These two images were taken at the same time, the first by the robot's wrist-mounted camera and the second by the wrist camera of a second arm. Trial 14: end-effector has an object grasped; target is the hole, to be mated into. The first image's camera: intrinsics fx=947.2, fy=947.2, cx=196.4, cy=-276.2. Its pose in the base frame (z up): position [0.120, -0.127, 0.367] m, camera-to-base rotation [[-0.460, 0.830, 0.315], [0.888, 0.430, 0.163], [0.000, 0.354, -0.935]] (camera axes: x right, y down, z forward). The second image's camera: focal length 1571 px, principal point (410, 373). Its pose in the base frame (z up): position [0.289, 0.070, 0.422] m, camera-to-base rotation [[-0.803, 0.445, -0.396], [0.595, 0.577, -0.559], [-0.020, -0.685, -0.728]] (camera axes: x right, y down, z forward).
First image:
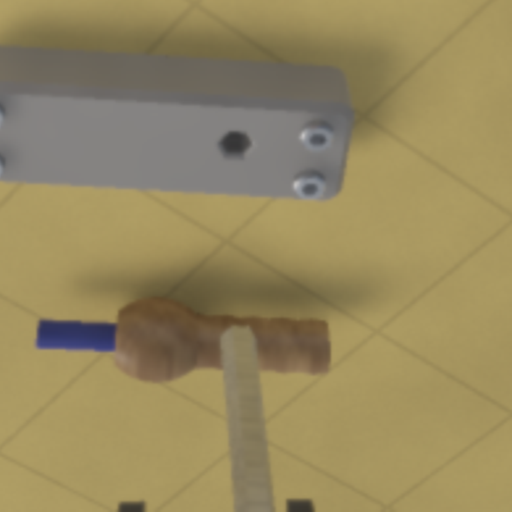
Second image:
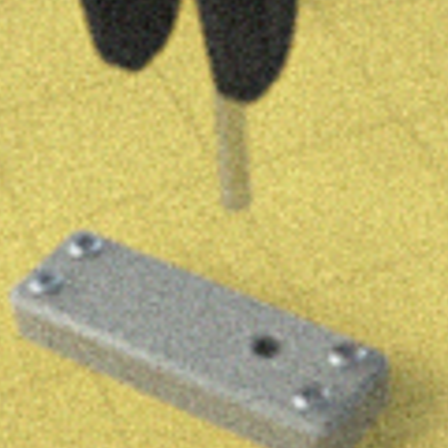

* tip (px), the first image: (237, 336)
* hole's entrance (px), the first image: (236, 145)
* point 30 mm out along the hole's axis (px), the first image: (246, 341)
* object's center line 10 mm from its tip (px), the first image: (246, 422)
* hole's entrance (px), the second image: (268, 345)
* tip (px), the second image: (236, 204)
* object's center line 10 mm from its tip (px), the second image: (232, 145)
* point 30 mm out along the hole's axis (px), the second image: (248, 186)
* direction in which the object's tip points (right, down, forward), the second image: [-0.03, 0.67, 0.74]
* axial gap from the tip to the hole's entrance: 28.0 mm
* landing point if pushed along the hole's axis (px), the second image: (256, 351)
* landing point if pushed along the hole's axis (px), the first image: (230, 155)
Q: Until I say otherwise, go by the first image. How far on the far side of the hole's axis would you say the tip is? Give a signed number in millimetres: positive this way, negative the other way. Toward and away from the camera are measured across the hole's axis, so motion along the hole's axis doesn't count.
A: 1.8
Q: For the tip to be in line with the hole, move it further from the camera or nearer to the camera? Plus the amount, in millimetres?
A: 1.8 mm nearer
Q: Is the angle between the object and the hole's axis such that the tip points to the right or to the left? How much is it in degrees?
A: 3° left
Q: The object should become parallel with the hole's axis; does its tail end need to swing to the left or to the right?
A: left
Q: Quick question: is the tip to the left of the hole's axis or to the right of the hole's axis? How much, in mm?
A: 1.0 mm left
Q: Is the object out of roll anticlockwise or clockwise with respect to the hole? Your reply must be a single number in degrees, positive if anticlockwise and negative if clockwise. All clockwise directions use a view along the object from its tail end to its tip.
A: -6
